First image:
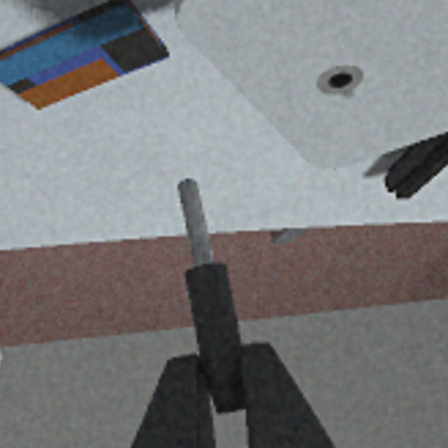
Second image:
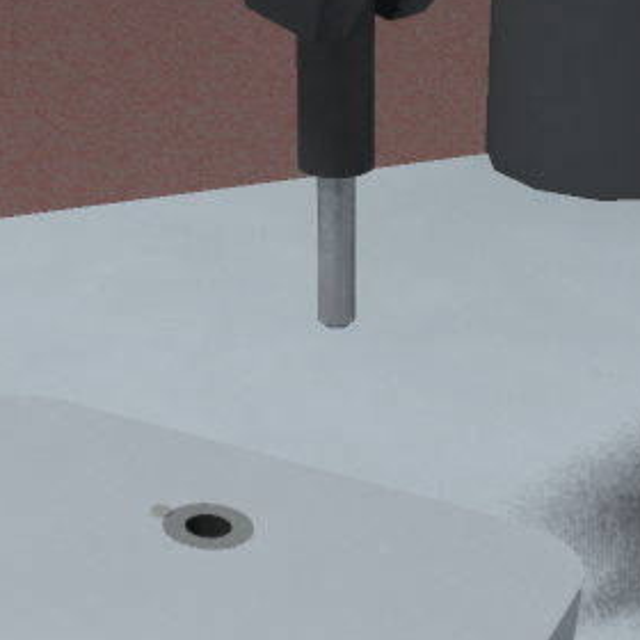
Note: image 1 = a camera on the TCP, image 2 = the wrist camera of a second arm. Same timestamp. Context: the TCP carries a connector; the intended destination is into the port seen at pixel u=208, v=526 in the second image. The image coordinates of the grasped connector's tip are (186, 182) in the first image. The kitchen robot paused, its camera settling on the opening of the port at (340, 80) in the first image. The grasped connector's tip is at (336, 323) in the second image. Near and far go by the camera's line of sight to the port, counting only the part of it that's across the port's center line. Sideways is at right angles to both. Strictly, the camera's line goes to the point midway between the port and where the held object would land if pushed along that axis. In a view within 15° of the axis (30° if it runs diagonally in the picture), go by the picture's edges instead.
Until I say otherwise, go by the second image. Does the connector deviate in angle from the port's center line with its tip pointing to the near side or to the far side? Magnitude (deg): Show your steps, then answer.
Tip at (336, 323)
30 mm back along its center line: (335, 54)
If it were straight, that would be at (363, 58)
The difference has a component of 3.1 px to the far side
At about 3.26 px/mm, that's 3.1 / 3.26 = 1.0 mm
Its rear end leans asin(1.0 / 30) = 2° that way, so its tip points to the near side
Final answer: near side, 2 degrees

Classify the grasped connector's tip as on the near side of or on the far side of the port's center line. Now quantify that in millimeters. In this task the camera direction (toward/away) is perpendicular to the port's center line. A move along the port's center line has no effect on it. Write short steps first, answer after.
The second image: tip at (336, 323), port at (208, 526)
The first image: tip at (186, 182), port at (340, 80)
Let g be the gap along the axis, d the offset away from the second image's camera, and s the offset to the right in the second image
s ≈ 11.2 mm
In the second image it looks 22.8 mm out along the axis: 0.86 g + 0.5 d - 0.01 s = 22.8
In the first image it looks -34.3 mm across the axis (right is positive): -0.88 d - 0.48 s = -34.3
Solving: g = 7.5 mm, d = 32.9 mm
Final answer: far side, 32.9 mm

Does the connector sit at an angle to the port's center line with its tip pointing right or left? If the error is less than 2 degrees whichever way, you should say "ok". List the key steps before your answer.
Tip at (336, 323)
30 mm back along its center line: (335, 54)
If it were straight, that would be at (363, 58)
The difference has a component of 27.9 px left
At about 9.78 px/mm, that's 27.9 / 9.78 = 2.9 mm
Its rear end leans asin(2.9 / 30) = 6° that way, so its tip points right
Final answer: right
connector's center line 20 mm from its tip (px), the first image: (207, 280)
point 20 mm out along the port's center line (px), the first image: (370, 177)
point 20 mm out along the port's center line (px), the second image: (222, 341)
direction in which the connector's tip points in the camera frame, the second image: [-0.01, 0.90, 0.44]
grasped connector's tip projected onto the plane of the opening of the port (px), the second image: (330, 384)
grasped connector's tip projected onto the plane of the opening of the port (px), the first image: (181, 149)

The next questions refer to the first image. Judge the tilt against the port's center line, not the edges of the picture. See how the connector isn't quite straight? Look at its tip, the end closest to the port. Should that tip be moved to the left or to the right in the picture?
Right

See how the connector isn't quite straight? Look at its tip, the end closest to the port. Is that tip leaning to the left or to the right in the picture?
Left
